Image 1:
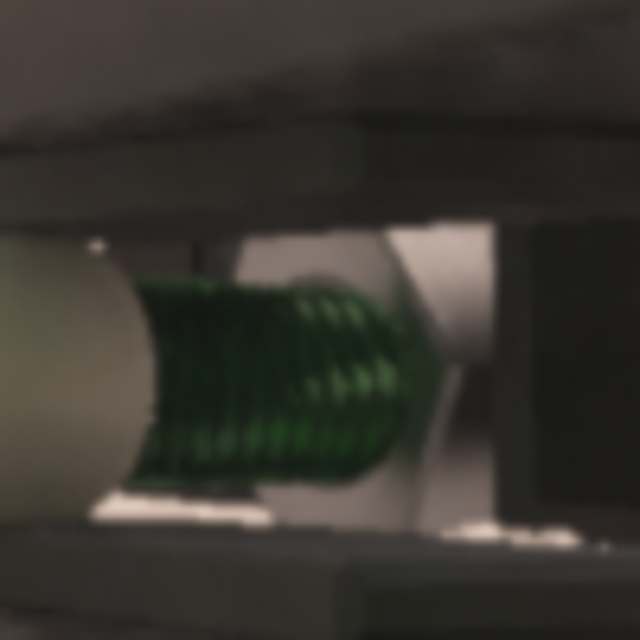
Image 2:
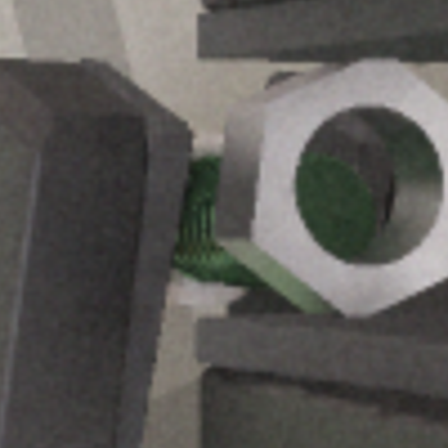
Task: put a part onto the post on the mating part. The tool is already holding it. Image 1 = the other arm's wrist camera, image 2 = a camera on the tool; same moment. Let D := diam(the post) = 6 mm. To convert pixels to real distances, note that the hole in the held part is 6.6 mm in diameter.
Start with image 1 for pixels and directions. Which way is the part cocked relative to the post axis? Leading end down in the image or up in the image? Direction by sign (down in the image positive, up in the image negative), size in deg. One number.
6
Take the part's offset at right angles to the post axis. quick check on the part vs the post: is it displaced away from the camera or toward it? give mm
away from the camera, 2 mm
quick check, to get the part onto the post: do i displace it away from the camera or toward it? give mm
toward the camera, 2 mm
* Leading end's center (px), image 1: (323, 382)
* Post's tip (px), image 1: (346, 386)
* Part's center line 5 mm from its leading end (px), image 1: (438, 368)
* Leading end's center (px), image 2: (324, 185)
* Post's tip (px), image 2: (318, 222)
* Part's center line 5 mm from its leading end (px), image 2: (369, 185)
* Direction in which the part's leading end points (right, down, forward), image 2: [-0.40, 0.05, 0.91]
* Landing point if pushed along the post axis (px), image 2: (317, 185)
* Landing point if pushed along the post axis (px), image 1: (309, 381)
